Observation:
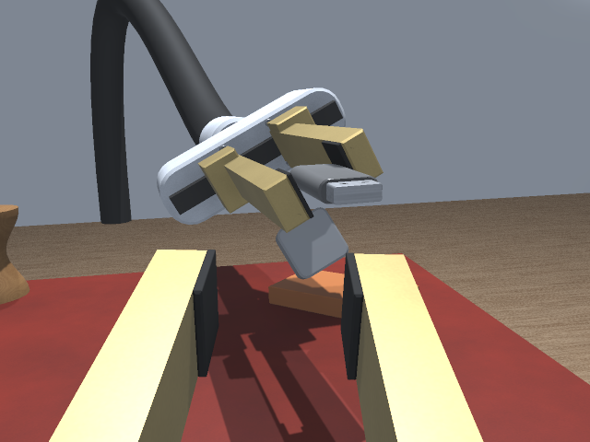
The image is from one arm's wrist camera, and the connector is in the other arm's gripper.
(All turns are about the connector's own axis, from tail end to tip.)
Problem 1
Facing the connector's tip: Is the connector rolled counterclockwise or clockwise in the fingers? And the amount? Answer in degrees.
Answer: Clockwise, 27 deg
